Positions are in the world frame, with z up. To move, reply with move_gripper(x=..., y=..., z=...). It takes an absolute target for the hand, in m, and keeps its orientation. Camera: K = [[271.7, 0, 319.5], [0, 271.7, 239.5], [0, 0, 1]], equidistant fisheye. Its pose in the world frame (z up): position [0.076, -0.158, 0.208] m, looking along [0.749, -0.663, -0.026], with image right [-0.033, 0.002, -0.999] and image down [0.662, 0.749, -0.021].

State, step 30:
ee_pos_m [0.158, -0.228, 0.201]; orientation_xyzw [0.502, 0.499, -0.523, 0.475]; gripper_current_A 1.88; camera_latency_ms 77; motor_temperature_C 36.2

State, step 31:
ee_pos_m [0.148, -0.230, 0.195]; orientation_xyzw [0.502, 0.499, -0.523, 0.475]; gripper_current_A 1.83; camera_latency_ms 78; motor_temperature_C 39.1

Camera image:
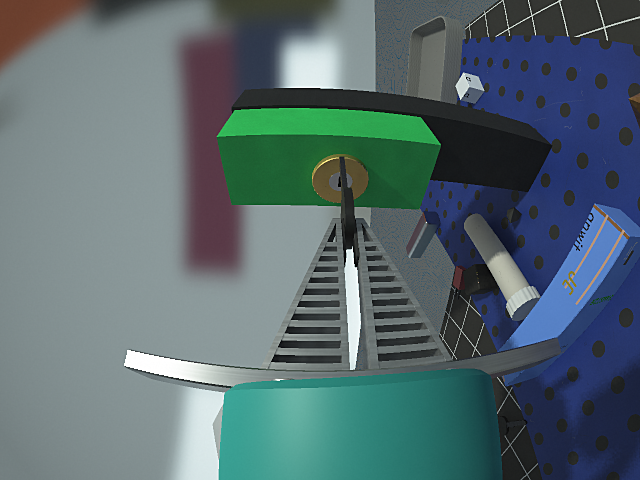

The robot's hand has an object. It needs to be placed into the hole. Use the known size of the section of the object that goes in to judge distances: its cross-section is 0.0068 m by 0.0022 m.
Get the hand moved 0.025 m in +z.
move_gripper(x=0.148, y=-0.230, z=0.220)

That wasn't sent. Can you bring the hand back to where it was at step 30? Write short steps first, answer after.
Now at [0.148, -0.230, 0.195]
Move by [0.010, 0.002, 0.006]
x: 0.148 + 0.010 = 0.158
y: -0.230 + 0.002 = -0.228
z: 0.195 + 0.006 = 0.201
Final answer: move_gripper(x=0.158, y=-0.228, z=0.201)

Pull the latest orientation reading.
[0.502, 0.499, -0.523, 0.475]

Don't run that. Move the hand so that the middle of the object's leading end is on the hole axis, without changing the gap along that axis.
move_gripper(x=0.165, y=-0.230, z=0.194)
